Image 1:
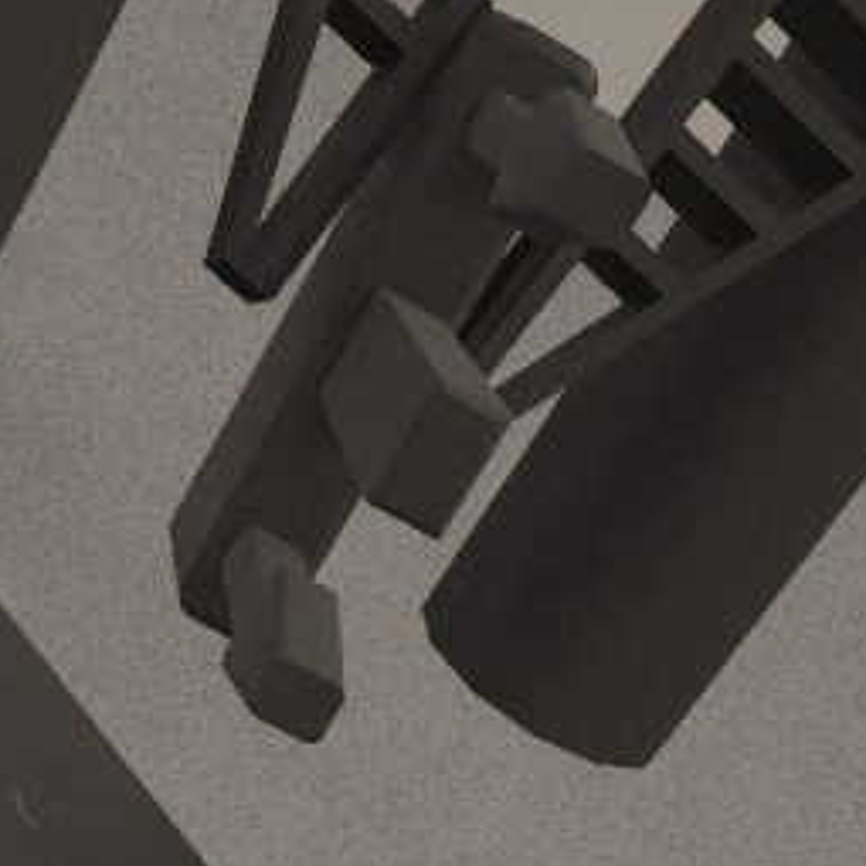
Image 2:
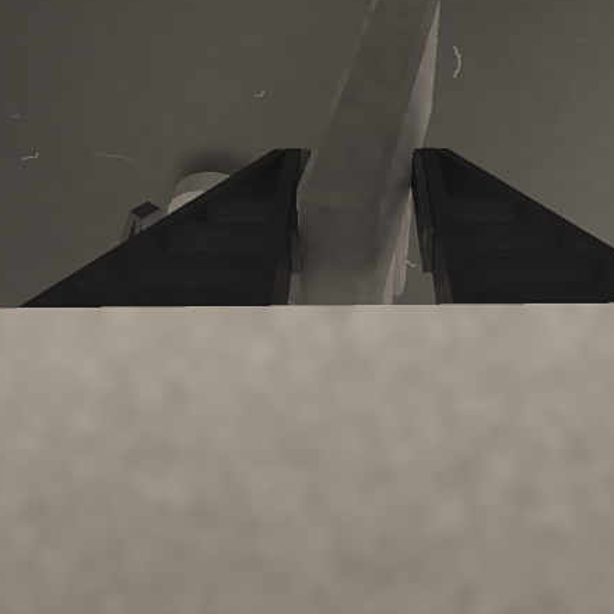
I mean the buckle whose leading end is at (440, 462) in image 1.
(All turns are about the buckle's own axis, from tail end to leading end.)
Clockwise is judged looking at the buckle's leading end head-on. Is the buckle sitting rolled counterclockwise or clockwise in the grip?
counterclockwise
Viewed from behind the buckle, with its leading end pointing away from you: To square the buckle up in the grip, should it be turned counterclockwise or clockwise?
counterclockwise
